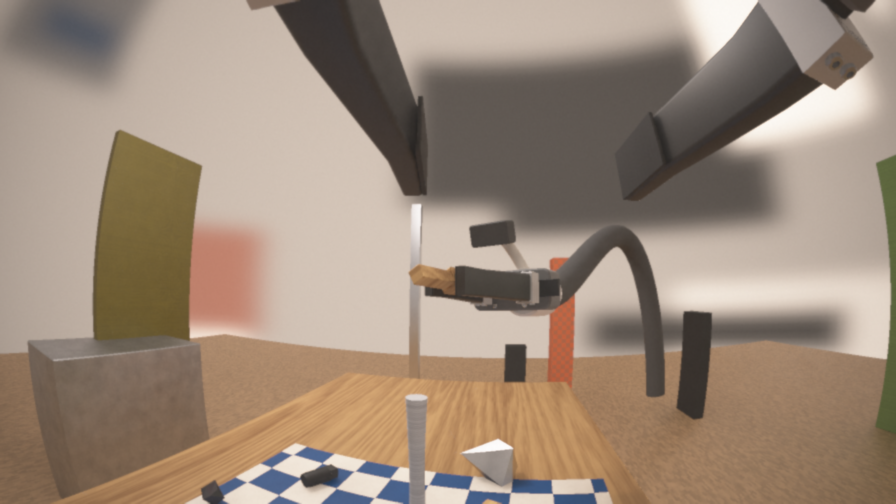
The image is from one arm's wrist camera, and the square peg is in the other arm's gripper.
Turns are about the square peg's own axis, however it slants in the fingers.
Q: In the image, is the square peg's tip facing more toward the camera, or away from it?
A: Toward

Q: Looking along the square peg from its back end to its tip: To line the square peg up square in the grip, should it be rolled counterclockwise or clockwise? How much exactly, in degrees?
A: 30° counterclockwise

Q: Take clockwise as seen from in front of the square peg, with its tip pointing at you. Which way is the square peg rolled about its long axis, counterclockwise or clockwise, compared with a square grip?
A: Counterclockwise
